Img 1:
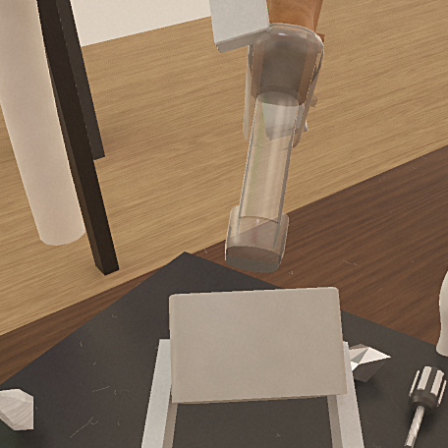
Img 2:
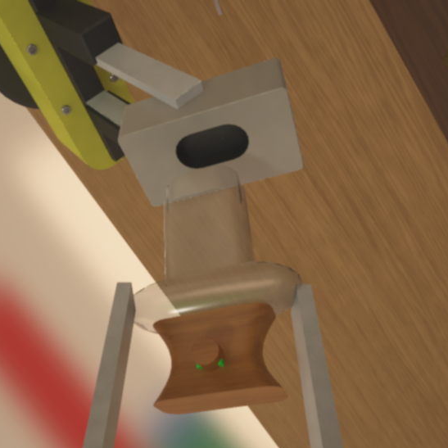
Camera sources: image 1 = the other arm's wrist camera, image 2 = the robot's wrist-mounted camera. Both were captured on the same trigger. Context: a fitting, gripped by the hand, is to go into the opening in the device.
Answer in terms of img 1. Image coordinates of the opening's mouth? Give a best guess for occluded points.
(236, 314)
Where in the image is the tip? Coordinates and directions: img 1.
(252, 260)
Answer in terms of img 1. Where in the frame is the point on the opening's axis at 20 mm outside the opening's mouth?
(232, 233)
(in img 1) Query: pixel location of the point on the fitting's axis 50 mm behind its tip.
(282, 67)
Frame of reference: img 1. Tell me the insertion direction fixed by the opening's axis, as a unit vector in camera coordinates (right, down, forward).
[0.05, 0.98, -0.19]
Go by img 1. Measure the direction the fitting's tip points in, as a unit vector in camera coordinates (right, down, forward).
[-0.16, 0.97, -0.19]
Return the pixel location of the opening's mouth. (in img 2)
(211, 147)
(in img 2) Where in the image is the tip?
(202, 182)
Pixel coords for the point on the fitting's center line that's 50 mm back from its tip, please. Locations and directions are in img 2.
(214, 326)
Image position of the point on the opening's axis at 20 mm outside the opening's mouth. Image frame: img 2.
(212, 185)
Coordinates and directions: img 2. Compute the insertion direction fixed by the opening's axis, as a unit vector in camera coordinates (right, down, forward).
[0.03, -0.72, 0.69]
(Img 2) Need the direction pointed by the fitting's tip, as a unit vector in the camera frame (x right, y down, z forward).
[-0.04, -0.84, 0.54]
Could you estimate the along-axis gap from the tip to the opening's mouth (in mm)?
11.9 mm
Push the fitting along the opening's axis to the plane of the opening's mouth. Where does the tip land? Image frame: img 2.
(202, 160)
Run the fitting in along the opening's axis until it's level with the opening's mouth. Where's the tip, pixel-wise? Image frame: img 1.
(255, 310)
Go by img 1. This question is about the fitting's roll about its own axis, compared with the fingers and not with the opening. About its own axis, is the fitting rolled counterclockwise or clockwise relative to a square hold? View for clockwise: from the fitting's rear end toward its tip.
counterclockwise
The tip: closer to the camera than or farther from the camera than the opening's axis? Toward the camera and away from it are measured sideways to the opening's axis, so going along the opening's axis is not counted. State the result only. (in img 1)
closer
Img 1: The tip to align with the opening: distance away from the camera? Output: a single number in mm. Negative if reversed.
4.5
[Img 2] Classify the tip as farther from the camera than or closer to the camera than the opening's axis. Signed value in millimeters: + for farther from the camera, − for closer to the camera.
5.4
